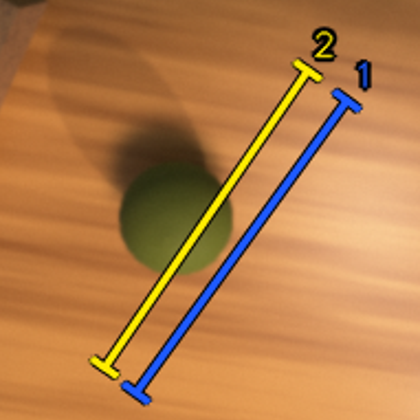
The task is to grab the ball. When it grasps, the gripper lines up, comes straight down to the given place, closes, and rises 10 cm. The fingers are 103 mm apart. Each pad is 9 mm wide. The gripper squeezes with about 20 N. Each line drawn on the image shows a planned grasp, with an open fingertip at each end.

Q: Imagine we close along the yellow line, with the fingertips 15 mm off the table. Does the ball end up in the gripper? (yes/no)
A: yes
